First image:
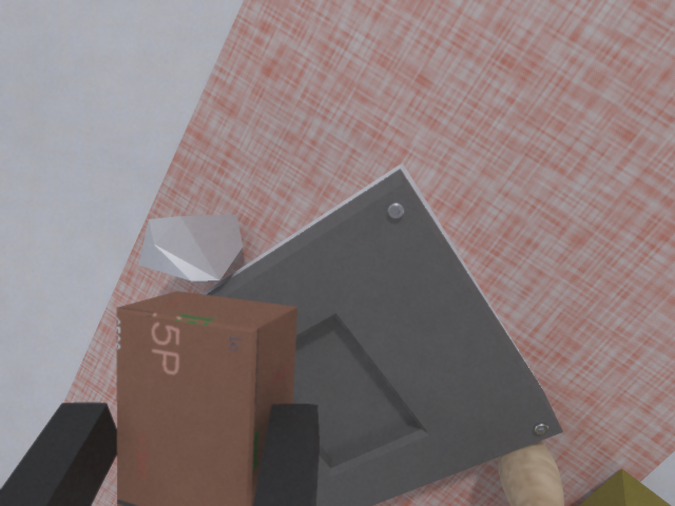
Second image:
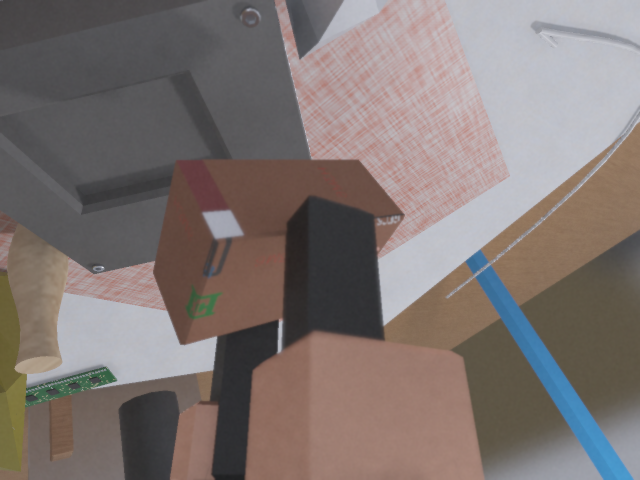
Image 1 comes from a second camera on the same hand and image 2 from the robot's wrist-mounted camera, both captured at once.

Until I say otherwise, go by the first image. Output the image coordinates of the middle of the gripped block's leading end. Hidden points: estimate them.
(233, 387)
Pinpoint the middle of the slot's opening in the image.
(332, 402)
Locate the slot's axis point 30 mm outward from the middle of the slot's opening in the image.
(319, 474)
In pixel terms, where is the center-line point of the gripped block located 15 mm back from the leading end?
(199, 412)
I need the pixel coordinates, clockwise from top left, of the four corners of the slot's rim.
(241, 372), (334, 320), (422, 433), (329, 472)
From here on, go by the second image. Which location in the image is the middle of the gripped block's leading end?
(258, 212)
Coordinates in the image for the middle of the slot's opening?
(126, 154)
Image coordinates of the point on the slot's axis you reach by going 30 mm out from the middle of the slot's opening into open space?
(118, 238)
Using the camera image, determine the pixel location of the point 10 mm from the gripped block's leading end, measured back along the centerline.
(274, 240)
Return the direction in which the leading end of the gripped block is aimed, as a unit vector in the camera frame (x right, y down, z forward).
[-0.48, -0.73, 0.49]
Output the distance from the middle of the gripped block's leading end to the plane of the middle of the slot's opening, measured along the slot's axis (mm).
31.8
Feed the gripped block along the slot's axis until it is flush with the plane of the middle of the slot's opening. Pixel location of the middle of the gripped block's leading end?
(248, 124)
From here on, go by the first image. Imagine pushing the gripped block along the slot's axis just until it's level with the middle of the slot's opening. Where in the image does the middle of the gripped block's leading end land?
(264, 324)
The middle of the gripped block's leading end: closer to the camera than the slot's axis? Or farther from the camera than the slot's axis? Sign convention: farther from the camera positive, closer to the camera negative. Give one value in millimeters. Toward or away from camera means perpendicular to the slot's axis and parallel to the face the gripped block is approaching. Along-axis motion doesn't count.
-23.4
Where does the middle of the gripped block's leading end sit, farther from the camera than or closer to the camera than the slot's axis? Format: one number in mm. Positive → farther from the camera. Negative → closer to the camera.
-23.4
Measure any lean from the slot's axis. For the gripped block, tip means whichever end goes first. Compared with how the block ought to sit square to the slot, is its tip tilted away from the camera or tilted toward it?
Away from the camera
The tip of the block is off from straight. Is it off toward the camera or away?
away
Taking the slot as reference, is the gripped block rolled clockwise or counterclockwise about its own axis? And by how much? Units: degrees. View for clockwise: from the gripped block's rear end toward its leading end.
35° clockwise
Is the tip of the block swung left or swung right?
It's swung right.
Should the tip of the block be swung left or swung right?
It should be swung left.
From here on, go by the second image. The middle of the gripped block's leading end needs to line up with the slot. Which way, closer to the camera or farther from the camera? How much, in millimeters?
15.5 mm farther
